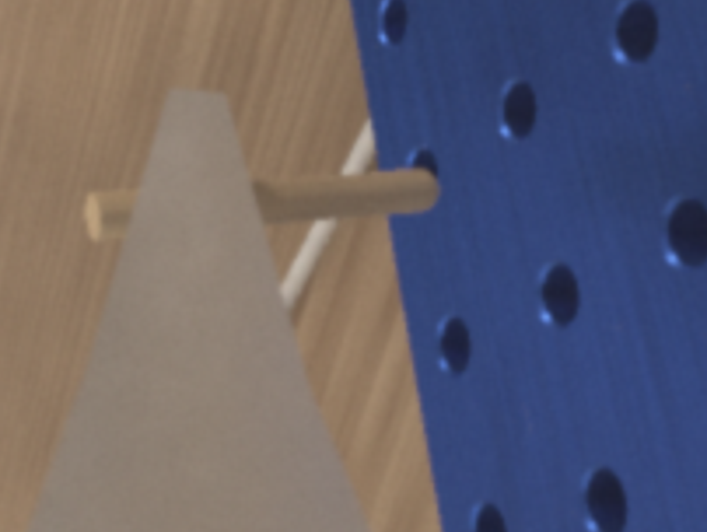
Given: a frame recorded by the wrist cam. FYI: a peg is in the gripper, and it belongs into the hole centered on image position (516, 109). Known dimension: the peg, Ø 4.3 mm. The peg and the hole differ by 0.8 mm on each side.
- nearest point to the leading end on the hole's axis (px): (437, 105)
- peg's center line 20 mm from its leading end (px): (254, 203)
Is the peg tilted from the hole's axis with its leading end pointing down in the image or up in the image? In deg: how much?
6° up
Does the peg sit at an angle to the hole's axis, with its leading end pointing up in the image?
yes
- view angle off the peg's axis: 61°
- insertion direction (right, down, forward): [0.92, 0.08, 0.39]
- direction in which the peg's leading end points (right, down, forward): [0.94, -0.02, 0.35]
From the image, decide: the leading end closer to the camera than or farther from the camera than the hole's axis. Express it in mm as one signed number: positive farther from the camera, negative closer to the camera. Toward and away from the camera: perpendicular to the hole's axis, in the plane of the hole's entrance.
0
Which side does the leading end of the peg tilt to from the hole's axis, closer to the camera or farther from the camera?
closer
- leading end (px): (436, 188)
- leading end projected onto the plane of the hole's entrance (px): (515, 191)
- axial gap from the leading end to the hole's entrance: 10 mm
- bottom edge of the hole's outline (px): (515, 138)
